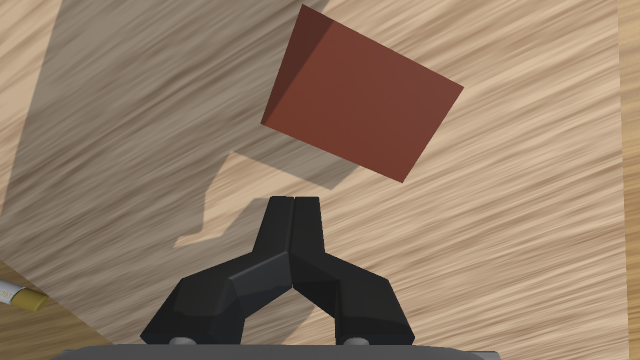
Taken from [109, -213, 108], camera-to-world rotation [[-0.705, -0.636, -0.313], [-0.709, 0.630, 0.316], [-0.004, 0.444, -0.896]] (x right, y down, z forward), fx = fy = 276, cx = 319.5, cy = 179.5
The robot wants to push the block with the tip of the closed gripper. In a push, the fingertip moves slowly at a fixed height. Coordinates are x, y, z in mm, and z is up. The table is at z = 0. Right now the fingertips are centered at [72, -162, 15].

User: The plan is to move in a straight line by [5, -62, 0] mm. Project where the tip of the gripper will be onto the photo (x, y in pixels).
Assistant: [414, 94]

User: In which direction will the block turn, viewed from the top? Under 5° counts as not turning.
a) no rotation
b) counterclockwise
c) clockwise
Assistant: b

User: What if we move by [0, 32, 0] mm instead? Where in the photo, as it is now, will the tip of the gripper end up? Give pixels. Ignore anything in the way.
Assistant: [245, 259]
